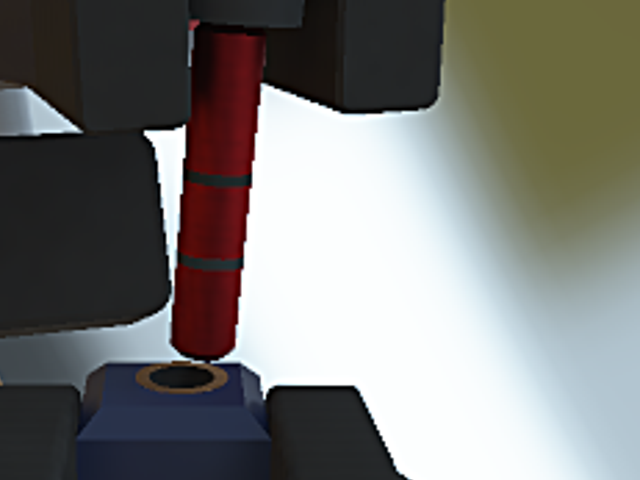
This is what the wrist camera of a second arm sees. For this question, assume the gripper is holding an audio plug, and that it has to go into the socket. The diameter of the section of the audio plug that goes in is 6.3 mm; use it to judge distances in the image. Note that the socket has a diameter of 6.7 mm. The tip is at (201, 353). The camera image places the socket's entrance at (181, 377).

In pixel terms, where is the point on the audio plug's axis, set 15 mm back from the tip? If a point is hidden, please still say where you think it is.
(215, 196)
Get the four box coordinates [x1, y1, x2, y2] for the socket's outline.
[149, 365, 214, 389]
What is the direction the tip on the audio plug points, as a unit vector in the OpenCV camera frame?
[-0.07, 0.89, 0.44]
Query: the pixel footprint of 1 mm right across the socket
9.9
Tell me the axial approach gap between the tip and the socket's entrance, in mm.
3.9
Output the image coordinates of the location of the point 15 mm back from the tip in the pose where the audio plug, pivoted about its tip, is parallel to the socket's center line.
(203, 196)
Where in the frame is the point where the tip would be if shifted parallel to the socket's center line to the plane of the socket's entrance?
(201, 391)
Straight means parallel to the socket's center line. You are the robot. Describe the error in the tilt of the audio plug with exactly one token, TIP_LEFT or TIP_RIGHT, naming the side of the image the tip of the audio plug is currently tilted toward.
TIP_LEFT
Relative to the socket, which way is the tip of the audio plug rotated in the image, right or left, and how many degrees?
Left, 4.2 degrees
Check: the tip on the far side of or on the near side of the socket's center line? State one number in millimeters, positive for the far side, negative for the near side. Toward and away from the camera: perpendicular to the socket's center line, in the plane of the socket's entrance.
-4.0
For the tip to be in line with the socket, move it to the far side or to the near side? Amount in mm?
4.0 mm to the far side
